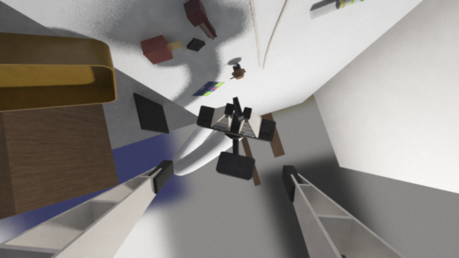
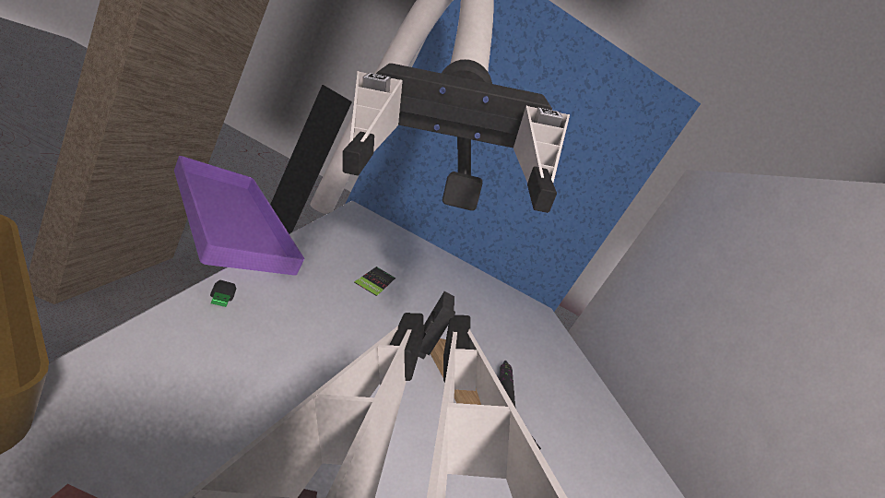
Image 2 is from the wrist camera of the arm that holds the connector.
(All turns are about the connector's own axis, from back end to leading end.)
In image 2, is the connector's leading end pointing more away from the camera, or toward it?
Away

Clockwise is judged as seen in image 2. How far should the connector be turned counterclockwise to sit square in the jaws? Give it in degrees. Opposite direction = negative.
29
